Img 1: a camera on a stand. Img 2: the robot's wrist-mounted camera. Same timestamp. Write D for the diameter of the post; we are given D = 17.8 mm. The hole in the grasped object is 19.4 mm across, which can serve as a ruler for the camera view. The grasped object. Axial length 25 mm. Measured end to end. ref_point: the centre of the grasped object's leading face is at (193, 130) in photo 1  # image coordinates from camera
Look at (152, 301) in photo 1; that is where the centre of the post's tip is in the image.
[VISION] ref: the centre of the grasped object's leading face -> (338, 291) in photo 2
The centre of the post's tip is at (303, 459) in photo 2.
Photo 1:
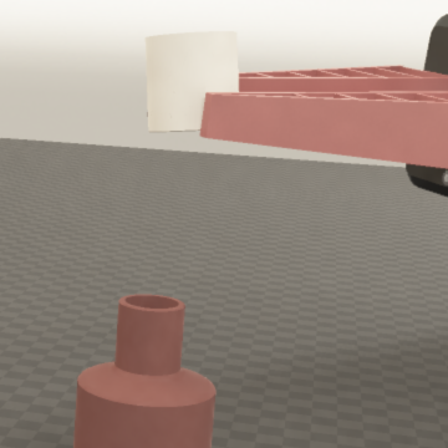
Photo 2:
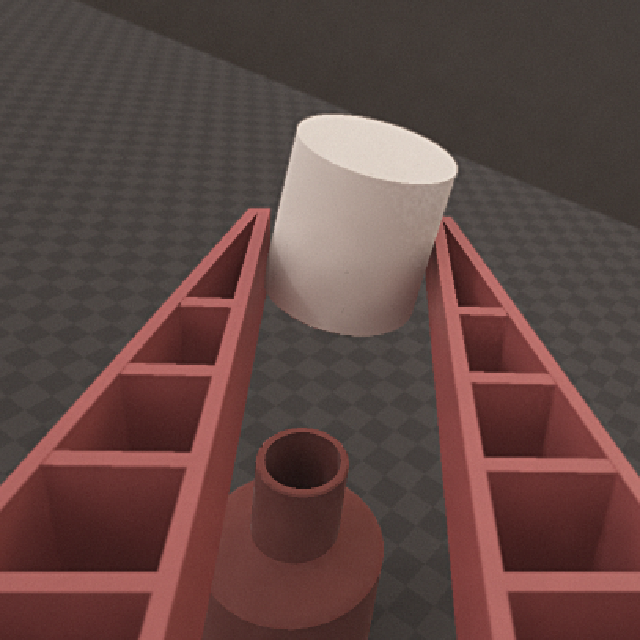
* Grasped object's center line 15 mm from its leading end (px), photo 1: (191, 73)
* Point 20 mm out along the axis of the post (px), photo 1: (157, 228)
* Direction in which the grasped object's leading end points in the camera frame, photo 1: [0.05, 0.99, 0.11]
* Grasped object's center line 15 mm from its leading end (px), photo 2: (361, 207)
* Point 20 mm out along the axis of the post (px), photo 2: (312, 377)
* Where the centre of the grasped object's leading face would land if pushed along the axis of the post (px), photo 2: (311, 502)
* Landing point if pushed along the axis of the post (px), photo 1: (181, 297)
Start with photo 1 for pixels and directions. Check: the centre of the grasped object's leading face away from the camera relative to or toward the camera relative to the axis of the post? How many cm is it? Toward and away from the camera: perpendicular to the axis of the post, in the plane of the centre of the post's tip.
0.72 cm away
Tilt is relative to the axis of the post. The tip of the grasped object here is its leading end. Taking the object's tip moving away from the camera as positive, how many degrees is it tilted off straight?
-5°
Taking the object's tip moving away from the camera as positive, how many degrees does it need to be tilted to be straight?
5°
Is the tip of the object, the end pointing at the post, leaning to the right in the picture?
Yes
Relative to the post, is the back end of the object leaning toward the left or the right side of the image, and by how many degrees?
Toward the left side, 6 degrees
